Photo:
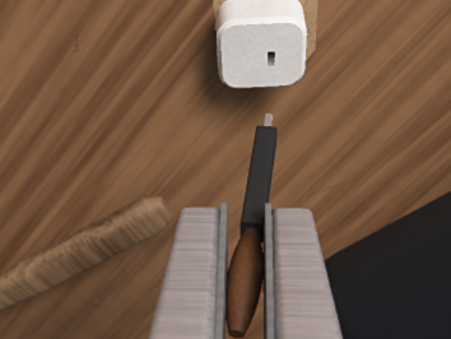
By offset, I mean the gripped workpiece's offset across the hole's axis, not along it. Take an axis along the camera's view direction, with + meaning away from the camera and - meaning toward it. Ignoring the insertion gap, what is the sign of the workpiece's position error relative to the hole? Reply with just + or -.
-
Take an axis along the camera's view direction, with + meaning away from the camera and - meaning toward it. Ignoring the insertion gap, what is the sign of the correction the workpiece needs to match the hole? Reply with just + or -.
+
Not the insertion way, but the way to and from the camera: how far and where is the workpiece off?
3.1 mm too close to the camera
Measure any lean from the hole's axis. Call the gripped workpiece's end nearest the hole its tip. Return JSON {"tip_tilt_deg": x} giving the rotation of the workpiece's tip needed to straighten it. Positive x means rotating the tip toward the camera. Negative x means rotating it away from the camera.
{"tip_tilt_deg": -5}
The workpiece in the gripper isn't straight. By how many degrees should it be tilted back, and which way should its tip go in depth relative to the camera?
5°, tip away from the camera
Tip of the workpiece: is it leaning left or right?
Right.
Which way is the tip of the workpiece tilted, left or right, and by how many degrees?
Right, 11 degrees
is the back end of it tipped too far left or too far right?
left
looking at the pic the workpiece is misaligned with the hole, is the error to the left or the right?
to the left
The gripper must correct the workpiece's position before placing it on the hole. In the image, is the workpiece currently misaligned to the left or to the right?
To the left
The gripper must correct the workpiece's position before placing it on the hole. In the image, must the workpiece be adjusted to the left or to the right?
To the right
